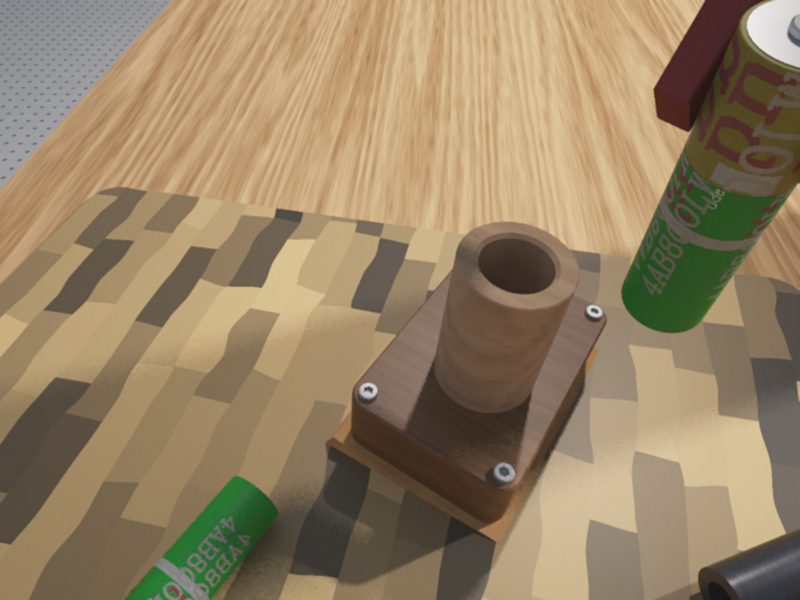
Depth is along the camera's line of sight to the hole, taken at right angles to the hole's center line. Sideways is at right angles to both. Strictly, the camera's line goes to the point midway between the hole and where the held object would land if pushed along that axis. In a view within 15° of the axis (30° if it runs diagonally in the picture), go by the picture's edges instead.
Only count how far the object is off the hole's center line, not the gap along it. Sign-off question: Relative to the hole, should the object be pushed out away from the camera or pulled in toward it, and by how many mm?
Out away from the camera, 7.4 mm
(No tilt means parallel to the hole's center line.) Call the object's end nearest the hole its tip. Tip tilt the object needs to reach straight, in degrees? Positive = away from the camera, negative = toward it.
-10°
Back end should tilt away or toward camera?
away
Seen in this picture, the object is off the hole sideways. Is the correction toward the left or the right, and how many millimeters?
Toward the left, 34.5 mm
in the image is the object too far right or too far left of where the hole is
too far right
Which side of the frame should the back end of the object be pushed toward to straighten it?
Right
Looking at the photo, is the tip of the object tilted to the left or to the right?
To the right.
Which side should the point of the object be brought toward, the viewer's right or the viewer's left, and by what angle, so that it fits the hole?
The viewer's left, 3°
